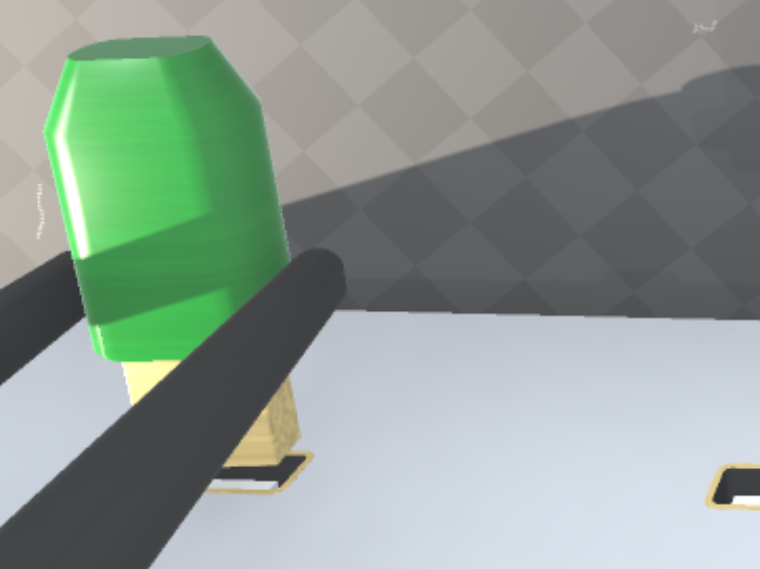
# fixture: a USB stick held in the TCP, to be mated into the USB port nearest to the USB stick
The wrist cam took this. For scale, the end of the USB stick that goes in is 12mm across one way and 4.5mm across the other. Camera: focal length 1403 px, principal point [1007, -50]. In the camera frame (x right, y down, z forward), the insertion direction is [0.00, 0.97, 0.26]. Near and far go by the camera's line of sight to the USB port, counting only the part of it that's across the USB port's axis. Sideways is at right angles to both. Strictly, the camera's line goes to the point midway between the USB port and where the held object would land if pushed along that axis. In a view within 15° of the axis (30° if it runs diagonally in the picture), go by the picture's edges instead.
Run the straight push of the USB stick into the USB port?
Not yet. Roll the USB stick 3 deg clockwise, as seen from its back end. Then guide it straight in.
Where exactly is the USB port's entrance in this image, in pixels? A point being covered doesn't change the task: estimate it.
[226, 470]
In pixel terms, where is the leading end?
[225, 454]
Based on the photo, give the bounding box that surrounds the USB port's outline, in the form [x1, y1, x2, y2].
[140, 451, 309, 490]
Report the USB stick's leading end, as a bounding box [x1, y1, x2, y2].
[144, 437, 302, 471]
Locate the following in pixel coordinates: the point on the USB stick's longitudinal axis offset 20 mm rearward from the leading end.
[183, 253]
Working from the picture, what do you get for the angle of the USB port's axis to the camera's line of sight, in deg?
59
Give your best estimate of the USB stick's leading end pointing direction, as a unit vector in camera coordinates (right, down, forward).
[0.04, 0.97, 0.26]
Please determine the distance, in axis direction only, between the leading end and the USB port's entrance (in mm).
1.8
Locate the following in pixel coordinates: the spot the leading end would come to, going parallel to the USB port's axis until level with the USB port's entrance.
[228, 471]
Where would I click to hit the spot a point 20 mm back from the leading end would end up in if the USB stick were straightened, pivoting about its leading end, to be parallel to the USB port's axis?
[191, 253]
